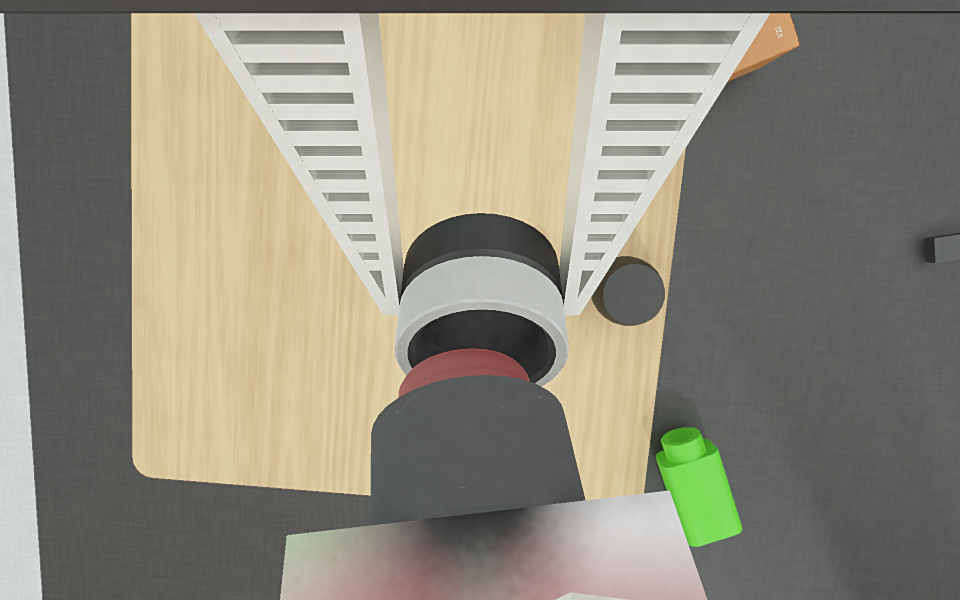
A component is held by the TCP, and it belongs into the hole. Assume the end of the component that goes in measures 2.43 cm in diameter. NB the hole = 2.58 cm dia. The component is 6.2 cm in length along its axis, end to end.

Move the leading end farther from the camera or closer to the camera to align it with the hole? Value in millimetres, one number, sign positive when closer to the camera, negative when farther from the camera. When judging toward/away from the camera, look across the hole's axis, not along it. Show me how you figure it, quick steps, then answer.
Leading end at (464, 387), hole at (481, 357)
Gap along the axis ≈ 4.9 mm
Pushed straight in, it lands at (464, 365)
Its miss has a component of 8.1 px farther from the camera
Scale that way ≈ 3.05 px/mm
Offset = 8.1 / 3.05 = 2.7 mm
Answer: 2.7
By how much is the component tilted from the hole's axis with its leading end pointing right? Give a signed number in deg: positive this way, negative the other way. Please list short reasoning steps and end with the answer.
Leading end at (464, 387)
30 mm back along its center line: (483, 551)
If it were straight, that would be at (460, 554)
The difference has a component of 22.3 px right
At about 6.59 px/mm, that's 22.3 / 6.59 = 3.4 mm
Its rear end leans asin(3.4 / 30) = 7° that way, so its leading end points left
Answer: -7
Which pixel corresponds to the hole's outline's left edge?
(412, 356)
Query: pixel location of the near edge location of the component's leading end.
(463, 349)
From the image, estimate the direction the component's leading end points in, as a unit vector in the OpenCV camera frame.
[-0.11, -0.73, 0.67]
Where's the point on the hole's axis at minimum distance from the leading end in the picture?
(481, 379)
